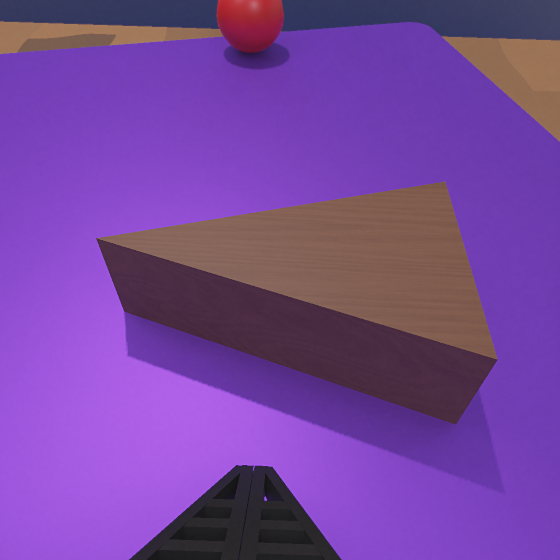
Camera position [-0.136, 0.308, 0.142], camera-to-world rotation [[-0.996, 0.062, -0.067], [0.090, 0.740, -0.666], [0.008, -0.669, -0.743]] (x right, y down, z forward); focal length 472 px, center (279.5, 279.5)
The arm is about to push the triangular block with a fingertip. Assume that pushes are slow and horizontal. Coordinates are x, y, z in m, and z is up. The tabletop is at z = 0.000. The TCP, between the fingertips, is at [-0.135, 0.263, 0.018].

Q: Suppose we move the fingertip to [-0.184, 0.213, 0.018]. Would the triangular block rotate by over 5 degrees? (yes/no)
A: yes
